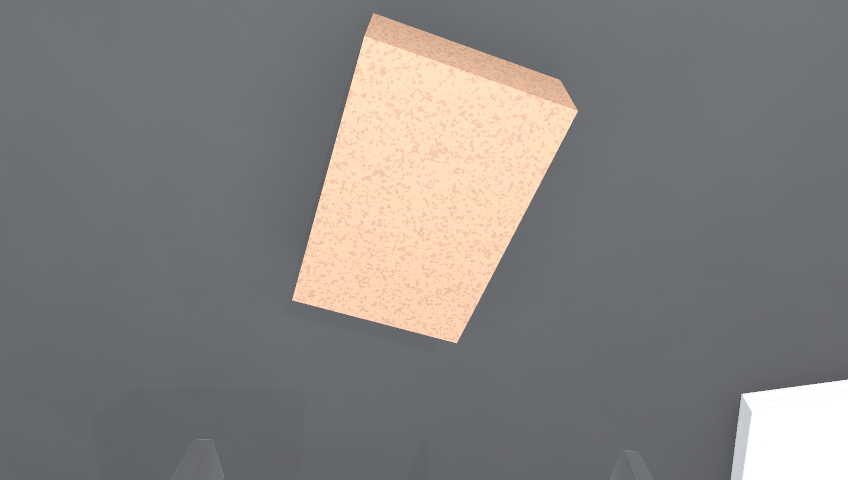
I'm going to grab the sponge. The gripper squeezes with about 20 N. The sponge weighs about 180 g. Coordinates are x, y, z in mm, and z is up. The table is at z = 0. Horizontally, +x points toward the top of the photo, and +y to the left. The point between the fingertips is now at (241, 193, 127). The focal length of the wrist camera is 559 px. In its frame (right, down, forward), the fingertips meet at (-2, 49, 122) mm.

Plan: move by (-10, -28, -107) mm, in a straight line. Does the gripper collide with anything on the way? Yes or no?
Yes

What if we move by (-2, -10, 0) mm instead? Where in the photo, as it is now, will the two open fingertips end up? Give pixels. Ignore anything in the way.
(264, 465) and (655, 476)

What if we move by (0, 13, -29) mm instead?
(204, 357) and (533, 366)

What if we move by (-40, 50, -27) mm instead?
(110, 457) and (397, 465)
